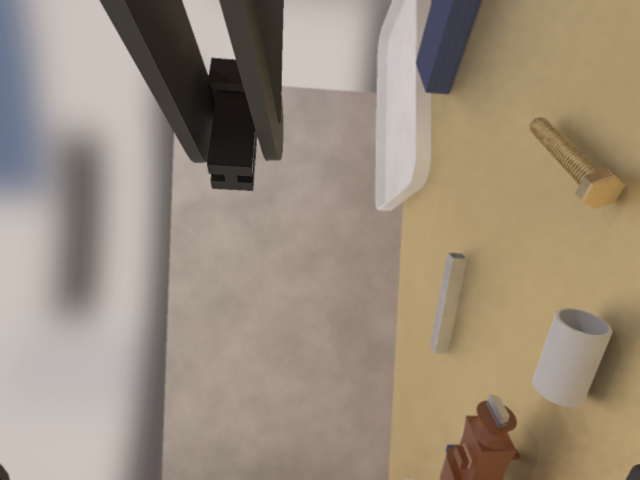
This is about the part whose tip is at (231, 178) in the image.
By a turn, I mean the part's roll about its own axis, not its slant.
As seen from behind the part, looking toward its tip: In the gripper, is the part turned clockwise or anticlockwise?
Anticlockwise
